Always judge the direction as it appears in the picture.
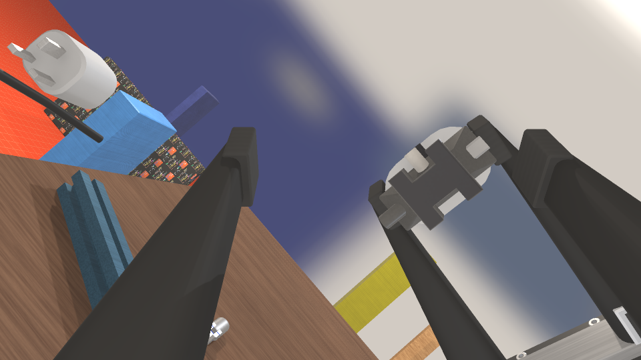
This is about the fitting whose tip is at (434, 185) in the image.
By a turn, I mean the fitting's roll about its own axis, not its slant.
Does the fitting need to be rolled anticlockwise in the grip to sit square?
No
